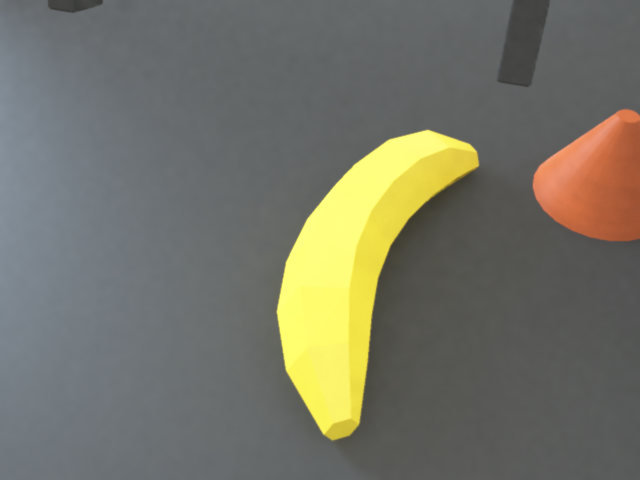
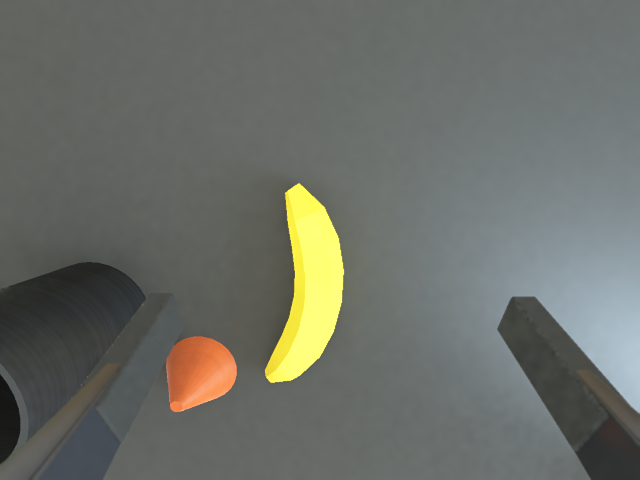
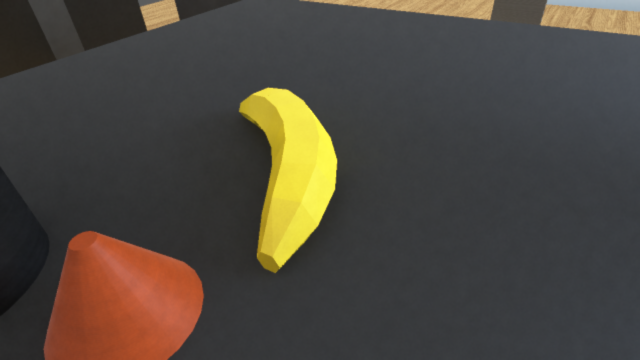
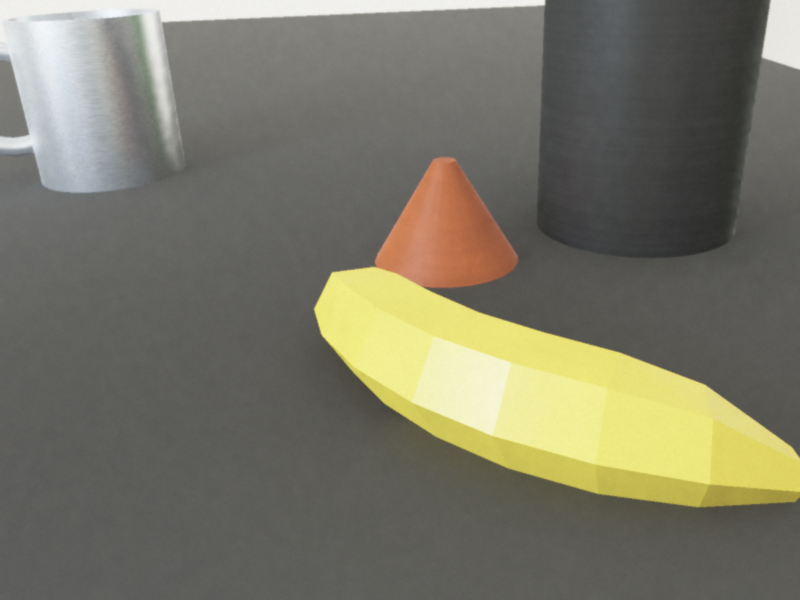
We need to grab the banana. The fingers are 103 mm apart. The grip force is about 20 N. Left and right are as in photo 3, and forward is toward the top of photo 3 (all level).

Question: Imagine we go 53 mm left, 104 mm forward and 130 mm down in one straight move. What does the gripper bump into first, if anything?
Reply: The table
